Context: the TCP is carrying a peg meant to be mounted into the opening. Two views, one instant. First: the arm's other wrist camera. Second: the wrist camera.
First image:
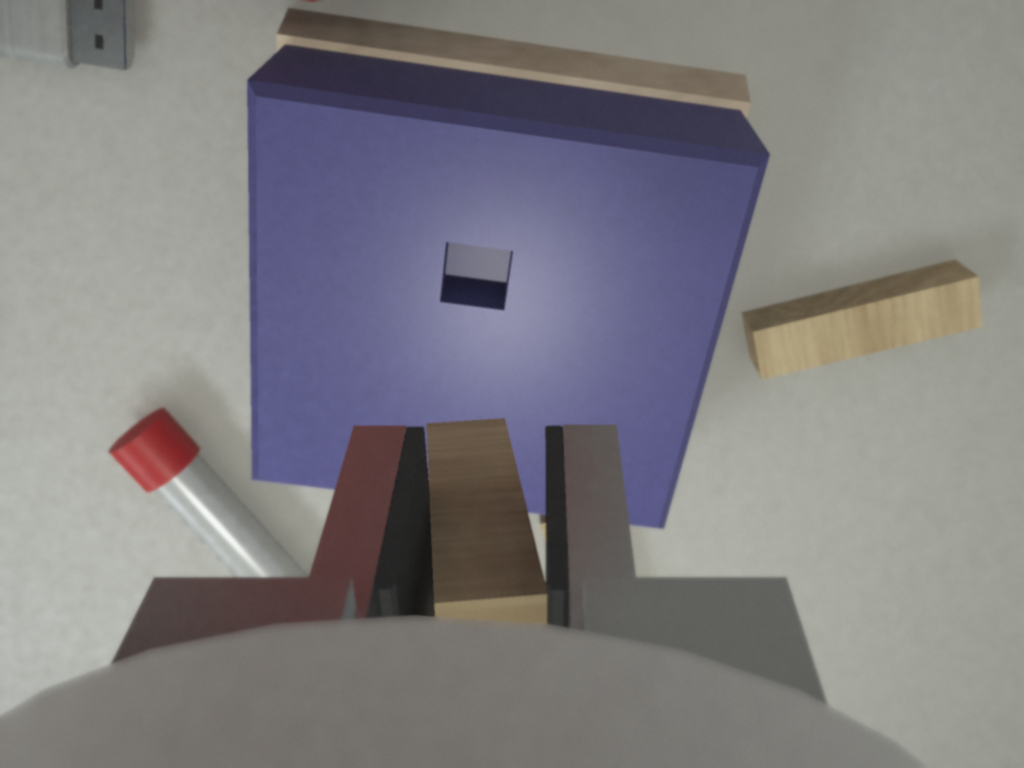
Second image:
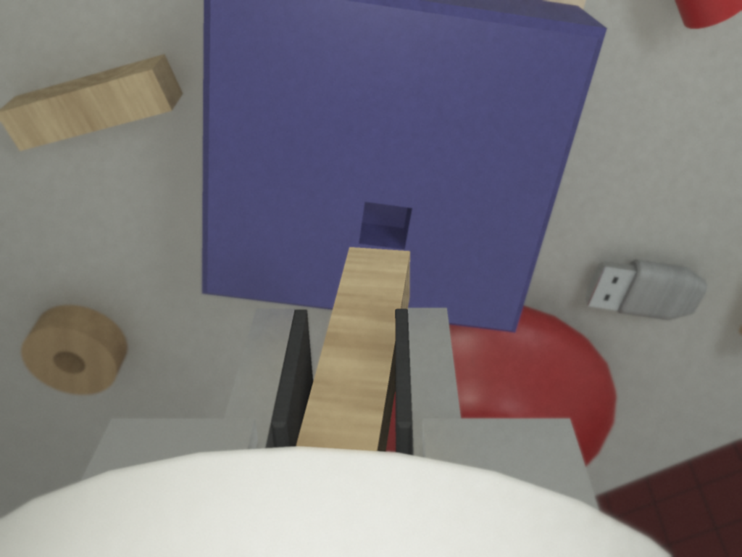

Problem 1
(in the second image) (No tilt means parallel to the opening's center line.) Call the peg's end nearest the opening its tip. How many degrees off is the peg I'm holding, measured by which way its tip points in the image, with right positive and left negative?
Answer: 7.1°
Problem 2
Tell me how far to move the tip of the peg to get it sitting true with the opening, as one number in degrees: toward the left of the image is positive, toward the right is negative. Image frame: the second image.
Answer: 7.1°
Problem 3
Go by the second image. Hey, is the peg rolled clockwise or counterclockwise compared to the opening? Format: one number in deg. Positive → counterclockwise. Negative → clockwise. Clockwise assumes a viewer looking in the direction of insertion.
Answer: 8.9
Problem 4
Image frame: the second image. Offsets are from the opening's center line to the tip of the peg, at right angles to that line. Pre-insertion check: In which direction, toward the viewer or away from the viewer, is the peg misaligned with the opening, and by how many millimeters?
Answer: Toward the viewer, 9.2 mm
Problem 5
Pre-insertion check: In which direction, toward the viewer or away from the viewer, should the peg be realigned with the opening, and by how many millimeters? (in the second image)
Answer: Away from the viewer, 9.2 mm
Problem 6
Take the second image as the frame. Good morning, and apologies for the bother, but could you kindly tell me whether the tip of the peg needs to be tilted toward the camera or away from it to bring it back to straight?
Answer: Away
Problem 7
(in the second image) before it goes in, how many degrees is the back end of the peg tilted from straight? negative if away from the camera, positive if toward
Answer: -10.9°
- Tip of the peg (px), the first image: (467, 456)
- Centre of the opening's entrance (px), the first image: (475, 276)
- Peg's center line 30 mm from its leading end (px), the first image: (484, 583)
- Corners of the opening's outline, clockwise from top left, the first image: (446, 241), (513, 250), (504, 310), (439, 302)
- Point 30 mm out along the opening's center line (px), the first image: (462, 375)
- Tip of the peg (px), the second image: (380, 272)
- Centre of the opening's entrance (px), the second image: (385, 226)
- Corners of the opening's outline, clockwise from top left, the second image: (364, 201), (412, 208), (404, 249), (358, 243)
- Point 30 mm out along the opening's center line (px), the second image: (384, 301)
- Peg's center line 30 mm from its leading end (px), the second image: (350, 417)
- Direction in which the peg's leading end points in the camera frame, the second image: [0.14, -0.66, 0.73]
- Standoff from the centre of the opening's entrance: 34.9 mm
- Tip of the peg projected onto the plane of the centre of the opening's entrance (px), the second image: (382, 187)
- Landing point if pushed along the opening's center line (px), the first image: (481, 328)
